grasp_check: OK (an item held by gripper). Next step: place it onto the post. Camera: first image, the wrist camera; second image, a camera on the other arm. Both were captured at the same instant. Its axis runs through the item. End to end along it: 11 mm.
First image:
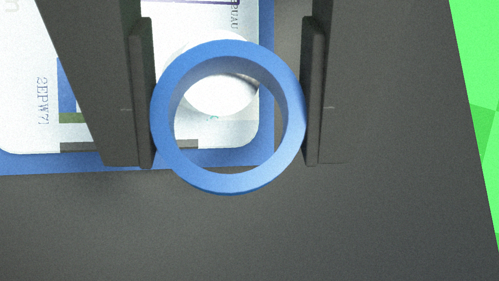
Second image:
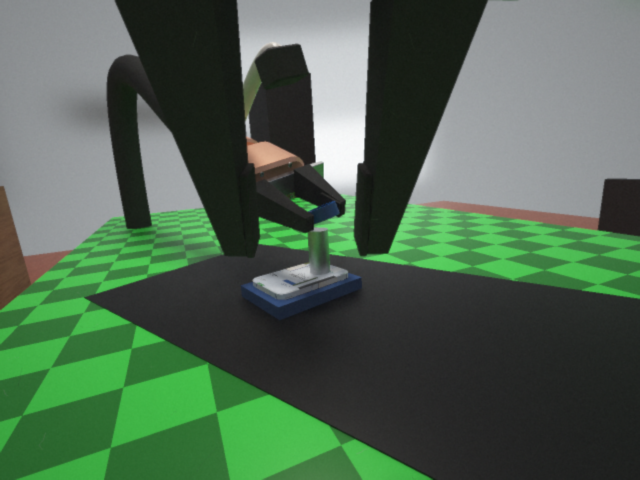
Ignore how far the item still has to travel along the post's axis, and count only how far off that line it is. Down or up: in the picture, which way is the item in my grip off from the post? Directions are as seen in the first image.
down

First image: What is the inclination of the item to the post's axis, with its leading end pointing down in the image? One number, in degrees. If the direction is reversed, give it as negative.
14.1

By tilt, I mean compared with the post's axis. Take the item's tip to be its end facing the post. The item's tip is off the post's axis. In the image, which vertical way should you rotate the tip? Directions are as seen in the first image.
Up

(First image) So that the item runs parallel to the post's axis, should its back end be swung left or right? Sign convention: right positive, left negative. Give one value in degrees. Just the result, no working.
11.7

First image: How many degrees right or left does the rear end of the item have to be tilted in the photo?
11.7° right.
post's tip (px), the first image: [220, 73]
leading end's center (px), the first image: [228, 125]
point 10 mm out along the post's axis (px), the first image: [229, 71]
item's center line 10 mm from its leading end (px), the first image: [228, 115]
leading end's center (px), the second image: [324, 219]
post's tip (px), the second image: [317, 229]
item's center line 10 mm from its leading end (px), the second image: [320, 208]
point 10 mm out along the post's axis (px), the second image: [316, 218]
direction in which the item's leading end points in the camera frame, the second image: [0.37, 0.92, 0.15]
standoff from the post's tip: 10.9 mm
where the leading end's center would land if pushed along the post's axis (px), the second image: [324, 231]
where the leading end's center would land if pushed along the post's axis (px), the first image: [218, 122]

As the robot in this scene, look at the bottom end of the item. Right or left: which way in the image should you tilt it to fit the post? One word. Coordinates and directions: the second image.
left

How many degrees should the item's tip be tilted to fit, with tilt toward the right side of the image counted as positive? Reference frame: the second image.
-18.0°
